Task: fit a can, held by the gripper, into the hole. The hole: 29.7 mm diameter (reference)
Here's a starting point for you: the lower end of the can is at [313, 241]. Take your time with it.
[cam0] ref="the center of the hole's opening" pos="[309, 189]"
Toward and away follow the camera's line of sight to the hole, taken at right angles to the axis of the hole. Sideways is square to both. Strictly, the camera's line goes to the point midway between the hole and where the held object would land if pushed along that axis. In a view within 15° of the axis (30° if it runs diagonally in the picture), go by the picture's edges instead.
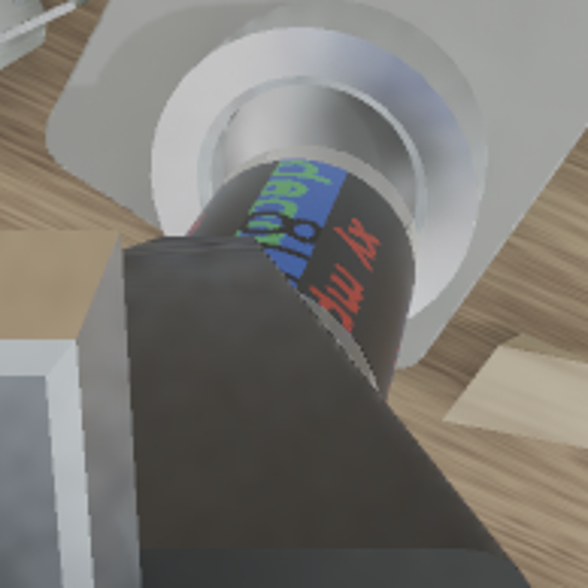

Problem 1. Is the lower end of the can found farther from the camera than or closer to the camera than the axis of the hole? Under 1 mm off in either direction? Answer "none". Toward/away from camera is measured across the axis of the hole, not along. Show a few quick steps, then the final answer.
Leading end at [313, 241], hole at [309, 189]
Gap along the axis ≈ 12.4 mm
Pushed straight in, it lands at [333, 204]
Its miss has a component of 0.9 px farther from the camera
Scale that way ≈ 6.49 px/mm
Offset = 0.9 / 6.49 = 0.1 mm
So: none

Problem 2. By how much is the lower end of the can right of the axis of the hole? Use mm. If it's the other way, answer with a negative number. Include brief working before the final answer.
Leading end at [313, 241], hole at [309, 189]
Gap along the axis ≈ 12.4 mm
Pushed straight in, it lands at [333, 204]
Its miss has a component of 28.0 px right
Scale that way ≈ 7.2 px/mm
Offset = 28.0 / 7.2 = 3.9 mm
So: 3.9
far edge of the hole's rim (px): [263, 270]
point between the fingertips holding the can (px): [214, 390]
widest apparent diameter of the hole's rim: 213 px
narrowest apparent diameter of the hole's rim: 191 px
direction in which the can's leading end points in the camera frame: [0.17, -0.28, 0.94]
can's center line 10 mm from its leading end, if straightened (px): [294, 275]
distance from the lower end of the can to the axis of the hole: 3.9 mm
